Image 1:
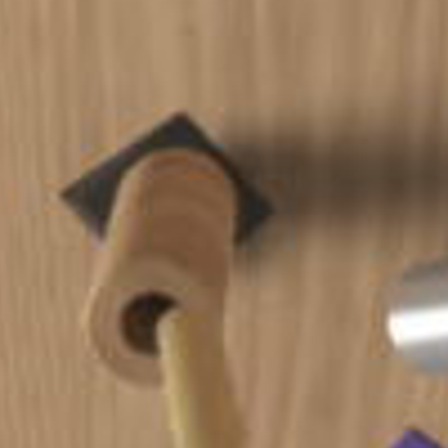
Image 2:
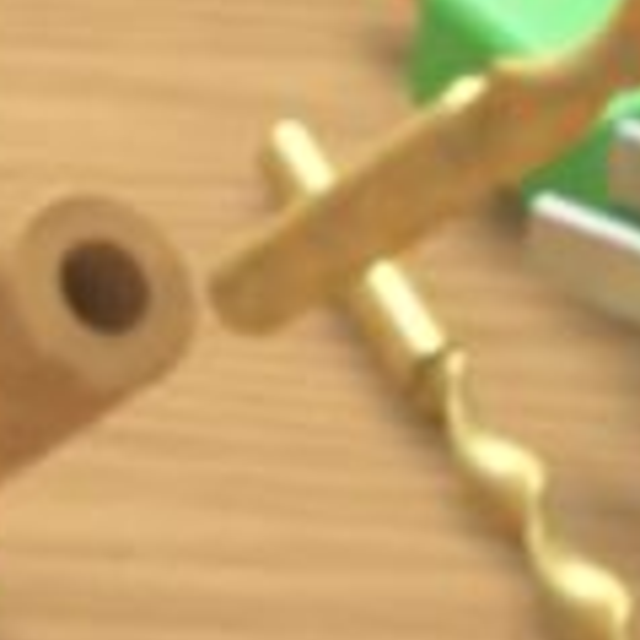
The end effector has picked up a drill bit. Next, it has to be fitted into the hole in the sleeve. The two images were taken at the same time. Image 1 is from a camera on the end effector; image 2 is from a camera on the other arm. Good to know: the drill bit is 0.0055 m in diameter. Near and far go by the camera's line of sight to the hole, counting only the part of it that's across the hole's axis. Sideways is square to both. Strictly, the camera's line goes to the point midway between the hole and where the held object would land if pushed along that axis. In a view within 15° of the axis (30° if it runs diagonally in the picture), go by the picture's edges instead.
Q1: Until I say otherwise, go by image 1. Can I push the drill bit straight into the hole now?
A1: No. Swing the drill bit's tail end 8.9 degrees to the left and 6.0 degrees nearer to the camera, pivoting on its leading end. Move the drill bit 3.3 mm to the left and 4.2 mm further from the camera. Then push it straight in.
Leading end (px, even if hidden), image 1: (188, 329)
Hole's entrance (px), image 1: (152, 324)
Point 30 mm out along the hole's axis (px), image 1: (128, 442)
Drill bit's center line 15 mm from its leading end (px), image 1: (204, 409)
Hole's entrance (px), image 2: (104, 286)
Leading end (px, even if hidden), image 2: (248, 293)
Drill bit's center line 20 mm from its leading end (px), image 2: (395, 196)
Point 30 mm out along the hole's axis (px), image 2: (370, 89)
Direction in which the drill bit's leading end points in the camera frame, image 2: [-0.24, 0.24, 0.94]
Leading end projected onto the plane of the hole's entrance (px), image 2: (150, 360)
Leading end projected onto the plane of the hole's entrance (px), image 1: (195, 288)

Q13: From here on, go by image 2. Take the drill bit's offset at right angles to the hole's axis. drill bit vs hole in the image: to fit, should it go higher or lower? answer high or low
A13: high

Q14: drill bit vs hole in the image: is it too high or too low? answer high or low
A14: low
